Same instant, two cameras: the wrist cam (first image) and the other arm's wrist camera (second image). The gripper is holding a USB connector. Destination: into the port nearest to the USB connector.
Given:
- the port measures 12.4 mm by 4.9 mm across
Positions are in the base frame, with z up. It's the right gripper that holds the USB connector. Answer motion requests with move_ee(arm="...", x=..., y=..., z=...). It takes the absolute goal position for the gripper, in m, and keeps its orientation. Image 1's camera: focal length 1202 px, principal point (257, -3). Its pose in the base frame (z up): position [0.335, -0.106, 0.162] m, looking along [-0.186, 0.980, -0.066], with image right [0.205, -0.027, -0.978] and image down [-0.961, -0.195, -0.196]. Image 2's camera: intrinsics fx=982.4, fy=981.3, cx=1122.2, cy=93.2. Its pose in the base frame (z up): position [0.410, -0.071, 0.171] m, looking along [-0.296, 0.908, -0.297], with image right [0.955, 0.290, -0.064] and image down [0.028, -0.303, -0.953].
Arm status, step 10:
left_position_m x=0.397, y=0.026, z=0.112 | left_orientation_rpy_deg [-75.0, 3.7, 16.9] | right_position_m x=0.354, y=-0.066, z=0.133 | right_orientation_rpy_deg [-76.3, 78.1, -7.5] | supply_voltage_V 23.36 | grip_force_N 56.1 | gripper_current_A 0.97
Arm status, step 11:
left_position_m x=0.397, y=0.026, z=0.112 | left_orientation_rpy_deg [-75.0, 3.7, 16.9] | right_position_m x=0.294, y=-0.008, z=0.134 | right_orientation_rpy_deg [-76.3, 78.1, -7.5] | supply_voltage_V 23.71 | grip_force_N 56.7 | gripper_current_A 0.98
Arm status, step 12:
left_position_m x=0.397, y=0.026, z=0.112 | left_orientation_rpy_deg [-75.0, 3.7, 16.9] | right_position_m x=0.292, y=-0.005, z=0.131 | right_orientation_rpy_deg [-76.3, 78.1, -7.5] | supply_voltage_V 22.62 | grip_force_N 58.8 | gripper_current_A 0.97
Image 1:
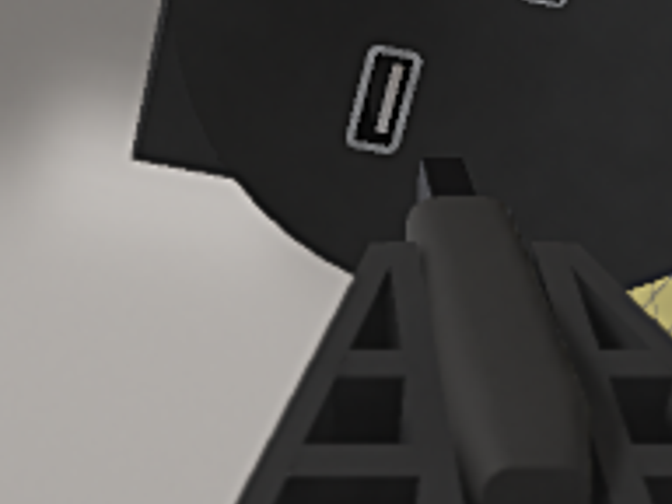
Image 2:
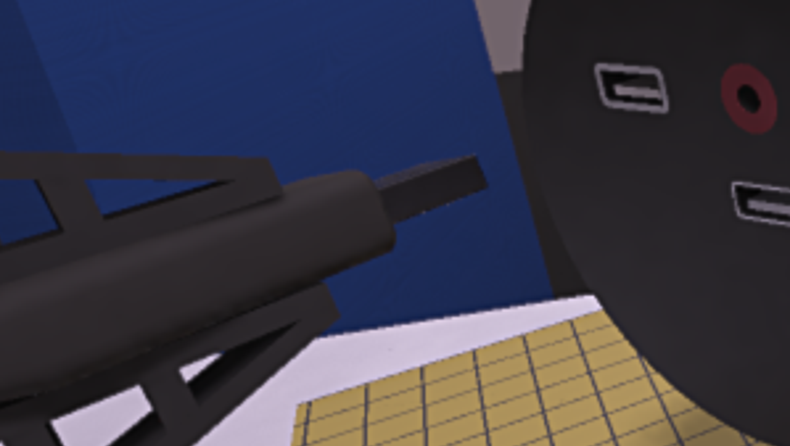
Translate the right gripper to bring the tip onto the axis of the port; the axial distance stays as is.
move_ee(arm="right", x=0.292, y=-0.005, z=0.134)

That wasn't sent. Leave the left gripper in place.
move_ee(arm="left", x=0.397, y=0.026, z=0.112)
